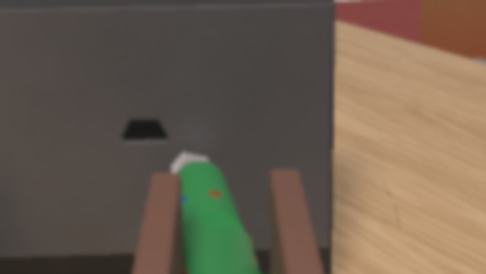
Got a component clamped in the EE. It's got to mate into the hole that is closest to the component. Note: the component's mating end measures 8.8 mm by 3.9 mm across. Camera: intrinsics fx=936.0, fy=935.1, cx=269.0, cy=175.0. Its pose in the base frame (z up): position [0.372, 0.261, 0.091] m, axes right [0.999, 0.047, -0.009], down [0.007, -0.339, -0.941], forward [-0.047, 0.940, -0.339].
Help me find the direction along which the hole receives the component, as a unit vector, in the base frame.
[-0.10, 1.00, 0.00]
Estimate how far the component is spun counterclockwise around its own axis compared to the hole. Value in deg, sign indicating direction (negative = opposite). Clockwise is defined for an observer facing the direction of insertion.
-14.6
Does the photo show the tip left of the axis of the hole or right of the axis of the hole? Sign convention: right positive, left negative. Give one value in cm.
1.12
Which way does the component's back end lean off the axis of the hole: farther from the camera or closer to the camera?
Closer
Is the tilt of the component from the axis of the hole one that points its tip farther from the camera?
Yes
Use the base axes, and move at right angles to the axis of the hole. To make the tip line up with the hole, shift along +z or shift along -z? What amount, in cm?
0.67 cm +z
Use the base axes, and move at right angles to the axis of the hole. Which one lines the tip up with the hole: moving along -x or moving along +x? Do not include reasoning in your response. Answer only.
-x
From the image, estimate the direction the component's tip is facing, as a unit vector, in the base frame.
[-0.19, 0.98, -0.09]
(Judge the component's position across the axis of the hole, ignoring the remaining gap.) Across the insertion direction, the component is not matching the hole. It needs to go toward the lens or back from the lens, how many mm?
Toward the lens, 4.6 mm.
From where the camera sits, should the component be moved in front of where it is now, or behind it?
in front
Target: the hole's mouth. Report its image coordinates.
(144, 131)
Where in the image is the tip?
(193, 163)
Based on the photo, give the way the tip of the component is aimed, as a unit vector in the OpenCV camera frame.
[-0.14, -0.25, 0.96]
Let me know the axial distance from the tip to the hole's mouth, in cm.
0.25
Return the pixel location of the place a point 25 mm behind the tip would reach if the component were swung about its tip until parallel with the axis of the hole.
(190, 206)
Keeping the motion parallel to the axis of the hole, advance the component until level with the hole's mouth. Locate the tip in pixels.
(193, 159)
